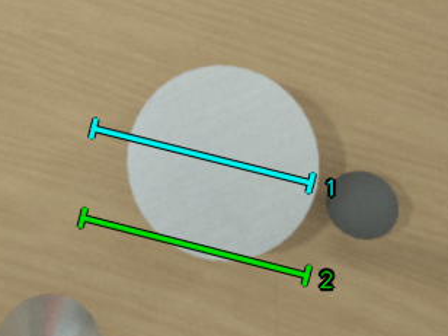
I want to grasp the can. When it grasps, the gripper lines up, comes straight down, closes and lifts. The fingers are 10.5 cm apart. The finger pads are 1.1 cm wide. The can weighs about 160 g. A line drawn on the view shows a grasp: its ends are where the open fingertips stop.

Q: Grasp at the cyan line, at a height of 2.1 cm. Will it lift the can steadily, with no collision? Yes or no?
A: Yes
